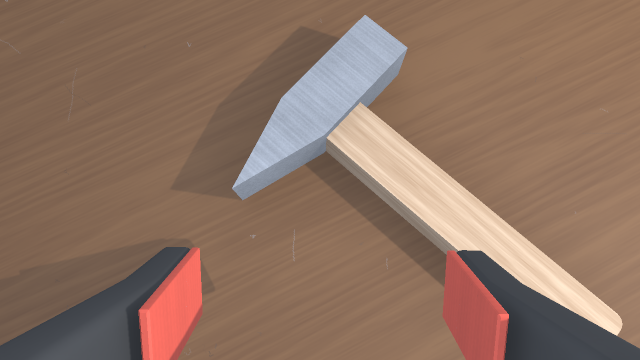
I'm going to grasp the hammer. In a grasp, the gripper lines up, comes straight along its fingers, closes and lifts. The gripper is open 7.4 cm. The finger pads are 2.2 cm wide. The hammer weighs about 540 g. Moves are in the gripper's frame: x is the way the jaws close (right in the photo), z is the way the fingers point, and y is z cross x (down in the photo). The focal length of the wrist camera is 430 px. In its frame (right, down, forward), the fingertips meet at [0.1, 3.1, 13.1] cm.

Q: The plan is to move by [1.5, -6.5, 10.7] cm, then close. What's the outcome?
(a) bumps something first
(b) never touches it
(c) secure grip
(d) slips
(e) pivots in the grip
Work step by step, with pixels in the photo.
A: Open fingertips: [281, 77] and [423, 78]
Their height above the table: 1.1 cm
Way in: clear.
The fingers overlap it by 2.3 cm from their tips.
Width at the pads: 5.8 cm
Once gripped, the pads press on it head-on.
Weight: about 540 g
Center of mass: [338, 112]
The pads can hold that.
Answer: c
